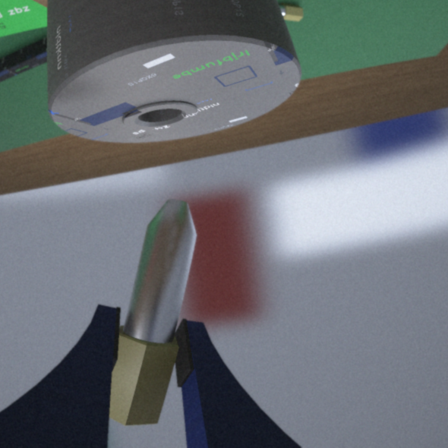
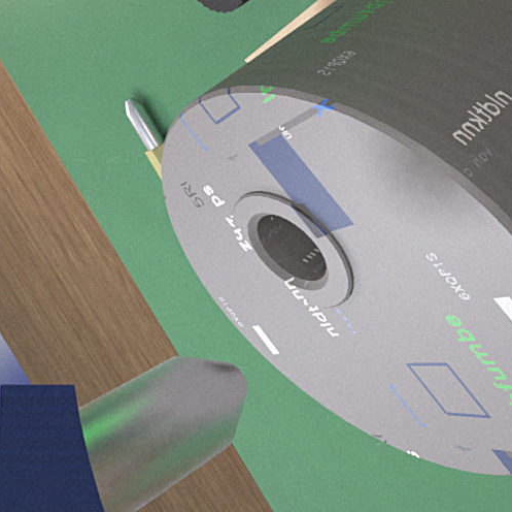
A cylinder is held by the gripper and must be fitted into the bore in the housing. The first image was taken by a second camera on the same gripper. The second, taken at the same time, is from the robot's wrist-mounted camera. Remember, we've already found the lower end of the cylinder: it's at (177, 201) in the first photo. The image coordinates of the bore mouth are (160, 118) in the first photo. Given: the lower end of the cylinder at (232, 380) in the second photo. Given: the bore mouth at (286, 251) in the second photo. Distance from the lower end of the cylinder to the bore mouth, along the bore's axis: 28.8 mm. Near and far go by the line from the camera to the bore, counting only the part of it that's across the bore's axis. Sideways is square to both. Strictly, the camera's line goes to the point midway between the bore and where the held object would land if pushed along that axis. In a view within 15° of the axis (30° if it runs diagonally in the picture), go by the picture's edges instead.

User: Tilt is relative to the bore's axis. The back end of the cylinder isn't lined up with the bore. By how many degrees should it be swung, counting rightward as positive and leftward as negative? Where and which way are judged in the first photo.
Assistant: +19.0°

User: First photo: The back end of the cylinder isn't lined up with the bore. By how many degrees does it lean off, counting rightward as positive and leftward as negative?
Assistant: -19.0°

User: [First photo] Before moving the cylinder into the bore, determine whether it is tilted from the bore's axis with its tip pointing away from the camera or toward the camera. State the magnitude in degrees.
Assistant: Away, 6.5°

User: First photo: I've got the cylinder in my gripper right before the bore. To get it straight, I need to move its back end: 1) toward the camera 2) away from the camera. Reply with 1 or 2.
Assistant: 2

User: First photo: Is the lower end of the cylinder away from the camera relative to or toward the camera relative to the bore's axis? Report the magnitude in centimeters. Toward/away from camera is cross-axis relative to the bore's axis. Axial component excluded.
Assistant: Toward, 1.11 cm

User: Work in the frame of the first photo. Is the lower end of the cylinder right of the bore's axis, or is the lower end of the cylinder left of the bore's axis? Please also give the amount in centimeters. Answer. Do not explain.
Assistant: Right, 0.16 cm

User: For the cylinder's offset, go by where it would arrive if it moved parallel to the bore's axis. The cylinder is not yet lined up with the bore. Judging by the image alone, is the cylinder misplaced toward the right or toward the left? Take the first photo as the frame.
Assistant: Toward the right
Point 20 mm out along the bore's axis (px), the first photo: (169, 177)
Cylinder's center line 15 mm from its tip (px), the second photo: (165, 421)
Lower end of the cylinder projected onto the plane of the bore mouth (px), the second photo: (341, 273)
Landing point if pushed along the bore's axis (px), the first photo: (163, 105)

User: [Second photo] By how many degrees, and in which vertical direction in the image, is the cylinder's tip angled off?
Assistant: 9.3° down
